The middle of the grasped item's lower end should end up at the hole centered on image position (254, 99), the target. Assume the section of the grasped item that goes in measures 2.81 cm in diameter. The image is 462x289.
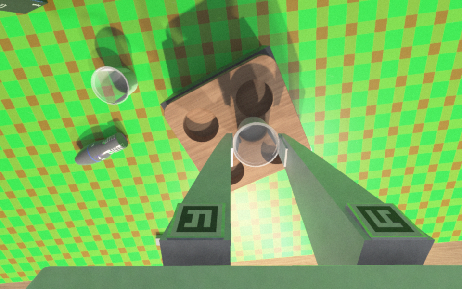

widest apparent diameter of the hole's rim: 38 px
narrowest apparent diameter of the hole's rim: 37 px
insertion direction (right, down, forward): [-0.01, -0.40, 0.92]
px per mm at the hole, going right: 1.2

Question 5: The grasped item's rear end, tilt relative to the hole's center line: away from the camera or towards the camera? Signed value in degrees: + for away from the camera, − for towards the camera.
-3

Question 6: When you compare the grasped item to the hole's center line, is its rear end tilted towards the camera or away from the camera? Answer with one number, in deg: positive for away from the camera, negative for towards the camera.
-3

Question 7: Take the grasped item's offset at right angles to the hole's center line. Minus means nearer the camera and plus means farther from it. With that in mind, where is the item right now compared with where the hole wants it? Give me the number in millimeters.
+27.6 mm

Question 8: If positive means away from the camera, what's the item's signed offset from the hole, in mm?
+27.6 mm
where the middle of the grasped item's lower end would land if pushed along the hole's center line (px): (252, 130)
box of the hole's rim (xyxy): [235, 79, 273, 117]

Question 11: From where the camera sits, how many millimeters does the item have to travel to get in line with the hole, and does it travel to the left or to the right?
9.6 mm, to the right

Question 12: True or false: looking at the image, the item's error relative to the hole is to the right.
False
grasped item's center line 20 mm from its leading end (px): (254, 139)
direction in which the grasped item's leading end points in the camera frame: [0.01, -0.36, 0.93]
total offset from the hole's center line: 29.2 mm
